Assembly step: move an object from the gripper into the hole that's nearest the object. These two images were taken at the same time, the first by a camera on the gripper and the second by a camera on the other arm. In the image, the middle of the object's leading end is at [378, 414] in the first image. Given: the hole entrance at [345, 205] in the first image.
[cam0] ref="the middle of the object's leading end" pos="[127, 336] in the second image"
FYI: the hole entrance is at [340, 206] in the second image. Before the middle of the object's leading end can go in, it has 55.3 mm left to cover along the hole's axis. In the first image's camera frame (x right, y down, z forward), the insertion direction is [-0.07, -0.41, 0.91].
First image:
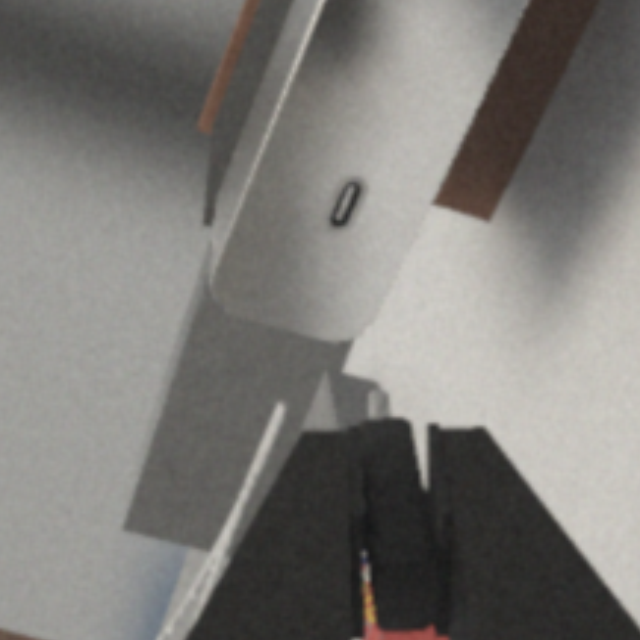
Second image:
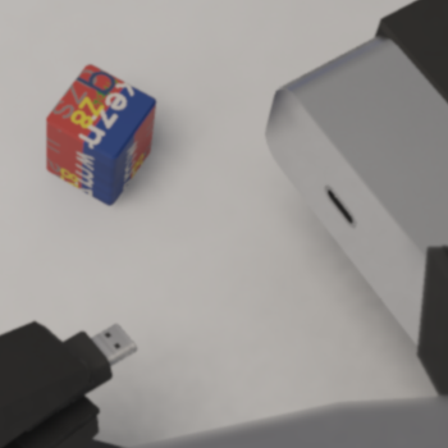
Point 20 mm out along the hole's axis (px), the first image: [353, 271]
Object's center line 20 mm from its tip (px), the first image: [395, 528]
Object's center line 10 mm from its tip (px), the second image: [85, 360]
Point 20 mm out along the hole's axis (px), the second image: [264, 249]
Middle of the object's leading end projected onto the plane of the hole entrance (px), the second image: [345, 213]
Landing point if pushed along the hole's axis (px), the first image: [349, 195]

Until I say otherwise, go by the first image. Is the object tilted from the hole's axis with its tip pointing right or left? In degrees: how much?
0 degrees

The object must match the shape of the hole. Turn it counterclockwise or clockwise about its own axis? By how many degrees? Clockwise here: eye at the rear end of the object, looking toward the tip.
22 degrees clockwise

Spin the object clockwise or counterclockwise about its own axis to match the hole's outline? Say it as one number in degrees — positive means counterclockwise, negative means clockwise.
-22

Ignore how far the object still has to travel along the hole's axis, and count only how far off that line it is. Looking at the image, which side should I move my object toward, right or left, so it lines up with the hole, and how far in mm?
Left, 0.8 mm

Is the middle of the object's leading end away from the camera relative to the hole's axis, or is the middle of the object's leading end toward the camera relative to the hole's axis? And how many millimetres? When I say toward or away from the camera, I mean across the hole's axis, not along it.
1.7 mm toward

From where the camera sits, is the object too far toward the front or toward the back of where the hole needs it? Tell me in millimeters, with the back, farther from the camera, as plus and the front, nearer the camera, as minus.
-1.7 mm

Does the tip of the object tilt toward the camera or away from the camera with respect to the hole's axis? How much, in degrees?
1 degree away

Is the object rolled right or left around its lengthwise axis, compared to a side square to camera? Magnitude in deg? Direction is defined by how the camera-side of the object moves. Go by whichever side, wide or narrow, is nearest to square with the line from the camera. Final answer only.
6 degrees right
